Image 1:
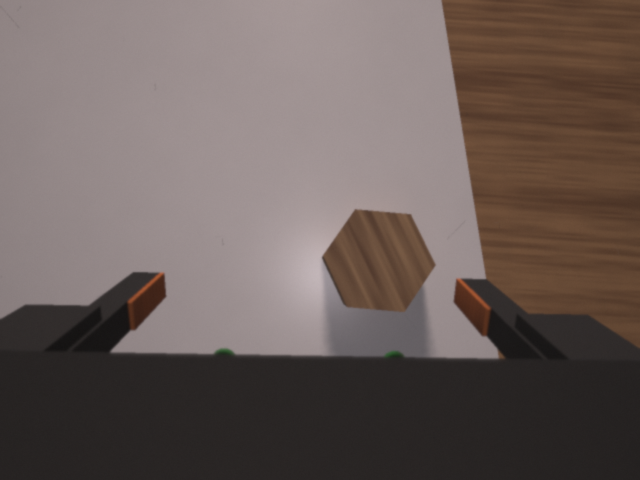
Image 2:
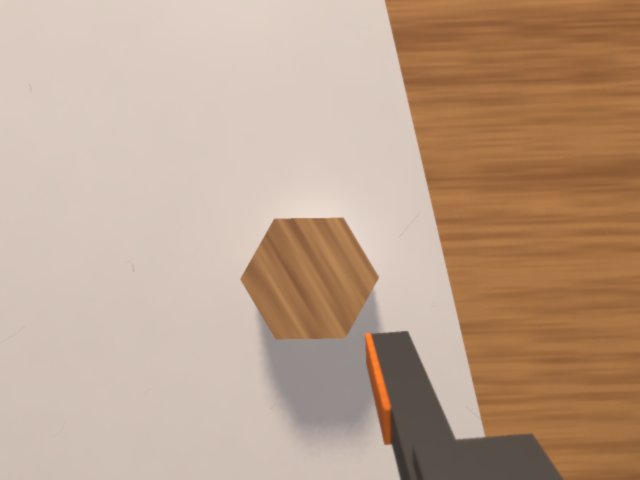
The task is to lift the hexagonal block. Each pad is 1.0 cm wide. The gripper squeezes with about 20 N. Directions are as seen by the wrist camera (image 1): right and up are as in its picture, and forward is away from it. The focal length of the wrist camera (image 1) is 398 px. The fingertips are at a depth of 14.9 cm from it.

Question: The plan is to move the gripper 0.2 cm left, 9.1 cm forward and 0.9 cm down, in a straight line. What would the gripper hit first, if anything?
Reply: The hexagonal block

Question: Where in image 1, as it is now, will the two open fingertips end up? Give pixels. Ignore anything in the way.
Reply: (221, 282) and (400, 285)
